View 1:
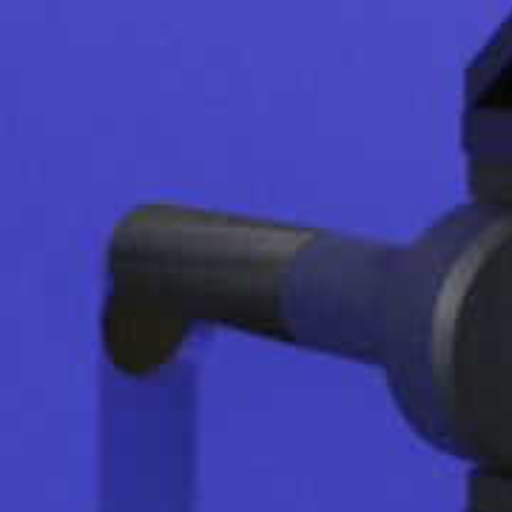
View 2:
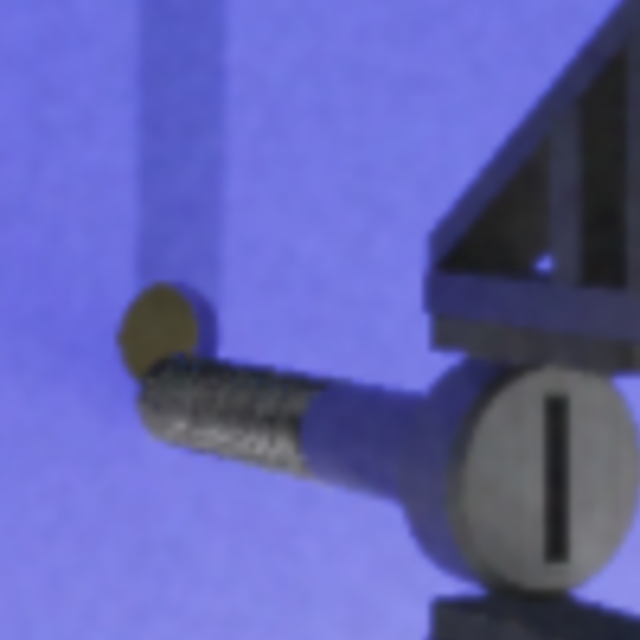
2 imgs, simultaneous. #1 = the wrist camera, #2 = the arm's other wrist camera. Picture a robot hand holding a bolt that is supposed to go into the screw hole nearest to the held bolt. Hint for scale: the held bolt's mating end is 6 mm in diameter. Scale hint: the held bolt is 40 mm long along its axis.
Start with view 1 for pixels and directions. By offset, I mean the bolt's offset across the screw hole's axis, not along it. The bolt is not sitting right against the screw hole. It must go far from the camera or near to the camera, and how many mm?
Far from the camera, by 2 mm.
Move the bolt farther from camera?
Yes
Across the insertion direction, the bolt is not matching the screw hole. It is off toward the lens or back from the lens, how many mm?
Toward the lens, 2 mm.
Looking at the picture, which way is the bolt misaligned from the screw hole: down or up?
Up
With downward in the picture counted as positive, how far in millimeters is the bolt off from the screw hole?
-4 mm
